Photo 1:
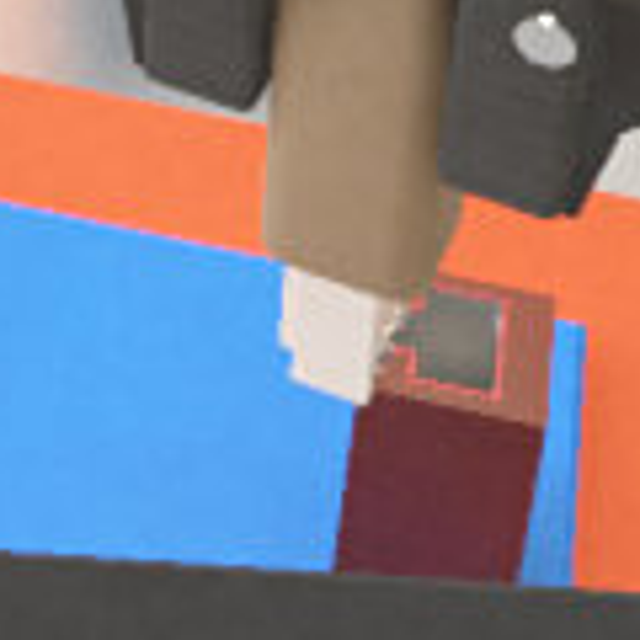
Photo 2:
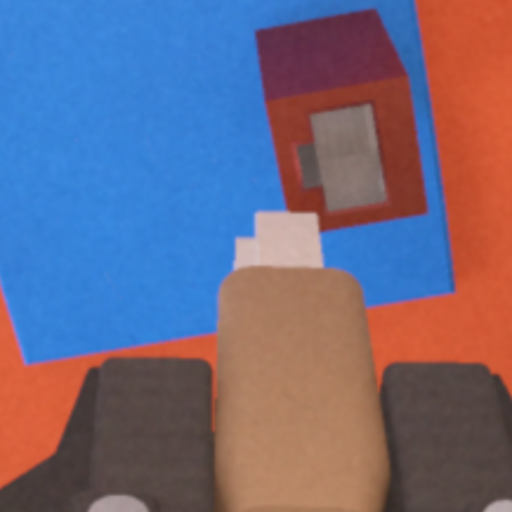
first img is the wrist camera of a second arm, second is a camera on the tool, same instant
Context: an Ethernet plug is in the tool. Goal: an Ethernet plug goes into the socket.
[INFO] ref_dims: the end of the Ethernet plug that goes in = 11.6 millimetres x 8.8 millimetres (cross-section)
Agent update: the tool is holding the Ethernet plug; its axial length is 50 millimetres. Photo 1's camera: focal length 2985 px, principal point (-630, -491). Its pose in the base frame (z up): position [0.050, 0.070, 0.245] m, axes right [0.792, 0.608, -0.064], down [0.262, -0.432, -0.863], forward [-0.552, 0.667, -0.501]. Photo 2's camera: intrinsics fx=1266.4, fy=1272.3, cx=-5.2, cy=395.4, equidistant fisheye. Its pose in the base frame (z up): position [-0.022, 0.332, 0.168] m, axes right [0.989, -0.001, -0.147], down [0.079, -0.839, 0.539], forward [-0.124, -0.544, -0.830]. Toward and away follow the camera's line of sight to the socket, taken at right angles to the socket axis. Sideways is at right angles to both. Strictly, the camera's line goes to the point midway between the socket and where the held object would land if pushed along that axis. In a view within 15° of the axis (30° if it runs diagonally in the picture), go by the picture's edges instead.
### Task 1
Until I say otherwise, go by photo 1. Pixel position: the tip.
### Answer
(349, 349)
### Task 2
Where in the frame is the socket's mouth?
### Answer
(458, 340)
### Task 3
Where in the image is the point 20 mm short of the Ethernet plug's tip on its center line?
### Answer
(365, 187)
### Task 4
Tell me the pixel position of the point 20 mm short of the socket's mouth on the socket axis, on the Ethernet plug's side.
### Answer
(485, 176)
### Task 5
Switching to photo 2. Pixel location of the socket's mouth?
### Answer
(349, 158)
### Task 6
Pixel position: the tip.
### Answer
(284, 258)
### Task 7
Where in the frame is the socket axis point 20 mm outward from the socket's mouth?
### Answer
(369, 236)
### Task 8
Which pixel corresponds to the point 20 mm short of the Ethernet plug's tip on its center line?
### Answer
(290, 356)
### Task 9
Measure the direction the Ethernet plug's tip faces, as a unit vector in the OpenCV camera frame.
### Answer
[0.16, -0.57, 0.80]
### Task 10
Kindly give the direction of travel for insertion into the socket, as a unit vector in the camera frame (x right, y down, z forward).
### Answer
[0.15, -0.54, 0.83]
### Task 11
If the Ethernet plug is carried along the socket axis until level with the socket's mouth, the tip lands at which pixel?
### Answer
(282, 241)
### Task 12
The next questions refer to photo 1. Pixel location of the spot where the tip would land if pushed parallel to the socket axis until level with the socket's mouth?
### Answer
(344, 384)
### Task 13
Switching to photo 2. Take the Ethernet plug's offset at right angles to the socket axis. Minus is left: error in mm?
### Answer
-9 mm
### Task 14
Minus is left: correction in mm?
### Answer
9 mm
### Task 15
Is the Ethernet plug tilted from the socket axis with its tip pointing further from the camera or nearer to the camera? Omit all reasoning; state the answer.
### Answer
Nearer
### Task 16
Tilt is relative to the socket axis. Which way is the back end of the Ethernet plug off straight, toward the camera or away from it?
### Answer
Away from the camera, by 2°.
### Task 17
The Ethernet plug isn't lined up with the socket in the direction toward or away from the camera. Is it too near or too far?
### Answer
Too far
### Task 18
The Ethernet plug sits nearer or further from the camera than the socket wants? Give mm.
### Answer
Further, 9 mm.
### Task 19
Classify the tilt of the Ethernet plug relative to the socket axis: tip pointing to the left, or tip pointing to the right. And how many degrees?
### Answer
Right, 1°
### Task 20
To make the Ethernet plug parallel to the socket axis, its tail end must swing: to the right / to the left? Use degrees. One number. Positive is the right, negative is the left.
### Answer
+1
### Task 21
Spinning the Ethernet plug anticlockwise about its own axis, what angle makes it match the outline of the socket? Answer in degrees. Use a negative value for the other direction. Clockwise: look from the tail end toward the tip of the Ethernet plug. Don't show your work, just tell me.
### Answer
+12
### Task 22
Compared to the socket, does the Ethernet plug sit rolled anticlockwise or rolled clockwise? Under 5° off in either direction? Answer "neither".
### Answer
Clockwise
